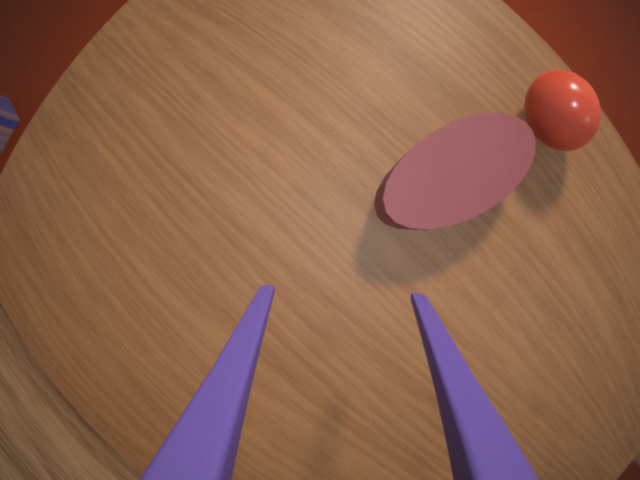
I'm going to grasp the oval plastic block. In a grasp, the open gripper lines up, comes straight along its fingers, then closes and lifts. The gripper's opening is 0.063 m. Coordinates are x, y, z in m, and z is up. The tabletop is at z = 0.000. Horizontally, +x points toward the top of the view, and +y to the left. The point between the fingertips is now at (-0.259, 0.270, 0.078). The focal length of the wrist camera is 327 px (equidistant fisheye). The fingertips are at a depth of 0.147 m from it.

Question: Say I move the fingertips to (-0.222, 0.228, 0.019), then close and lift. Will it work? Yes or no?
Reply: No

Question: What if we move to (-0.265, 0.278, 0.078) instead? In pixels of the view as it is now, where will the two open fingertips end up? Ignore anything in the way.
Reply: (258, 299) and (394, 307)

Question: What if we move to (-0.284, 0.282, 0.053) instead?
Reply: (261, 324) and (376, 331)

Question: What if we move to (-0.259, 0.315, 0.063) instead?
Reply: (195, 281) and (314, 291)

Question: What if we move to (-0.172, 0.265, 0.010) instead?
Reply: (298, 141) and (391, 147)
